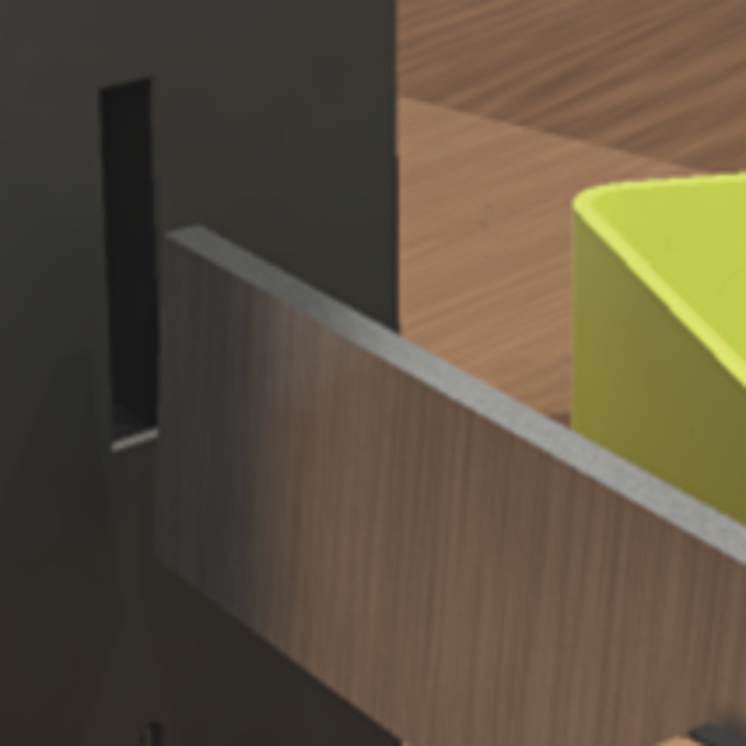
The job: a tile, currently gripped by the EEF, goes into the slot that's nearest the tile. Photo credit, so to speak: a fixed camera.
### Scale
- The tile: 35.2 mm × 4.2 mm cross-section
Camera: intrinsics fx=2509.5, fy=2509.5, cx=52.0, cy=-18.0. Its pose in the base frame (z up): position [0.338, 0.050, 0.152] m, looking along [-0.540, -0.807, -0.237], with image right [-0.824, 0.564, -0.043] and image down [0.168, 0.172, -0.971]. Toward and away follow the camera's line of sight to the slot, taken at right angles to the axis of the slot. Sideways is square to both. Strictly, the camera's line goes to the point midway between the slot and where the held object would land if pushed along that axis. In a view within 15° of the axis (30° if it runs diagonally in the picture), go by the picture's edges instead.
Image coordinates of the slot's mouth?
(134, 264)

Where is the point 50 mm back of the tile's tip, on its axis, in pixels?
(535, 625)

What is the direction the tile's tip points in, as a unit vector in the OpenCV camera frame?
[-0.56, -0.26, 0.78]

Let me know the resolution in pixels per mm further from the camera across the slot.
7.7

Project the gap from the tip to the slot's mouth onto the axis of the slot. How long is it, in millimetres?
6.3 mm

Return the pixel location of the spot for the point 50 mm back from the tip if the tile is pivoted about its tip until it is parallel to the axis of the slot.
(537, 575)

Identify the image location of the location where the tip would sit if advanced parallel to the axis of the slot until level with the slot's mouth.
(136, 373)

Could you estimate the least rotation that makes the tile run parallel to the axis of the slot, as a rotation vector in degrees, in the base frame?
[5, 0, 0]

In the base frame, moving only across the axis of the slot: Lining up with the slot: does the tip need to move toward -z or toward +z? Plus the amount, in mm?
+z, 11.6 mm

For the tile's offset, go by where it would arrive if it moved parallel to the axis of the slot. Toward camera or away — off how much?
6.4 mm away from the camera.

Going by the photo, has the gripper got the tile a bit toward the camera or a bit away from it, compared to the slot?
A bit away from the camera, 6.4 mm.

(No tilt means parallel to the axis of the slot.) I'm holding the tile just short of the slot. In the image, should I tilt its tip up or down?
Down

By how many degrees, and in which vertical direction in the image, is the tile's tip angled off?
4.5° up

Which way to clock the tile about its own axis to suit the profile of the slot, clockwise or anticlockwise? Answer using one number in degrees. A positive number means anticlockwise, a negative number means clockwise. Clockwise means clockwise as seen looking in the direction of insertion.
0.7

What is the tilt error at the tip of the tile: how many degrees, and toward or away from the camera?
2.9° toward the camera

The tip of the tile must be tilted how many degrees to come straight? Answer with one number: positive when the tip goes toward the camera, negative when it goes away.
-2.9°

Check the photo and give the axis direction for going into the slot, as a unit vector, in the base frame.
[0.00, -1.00, 0.00]
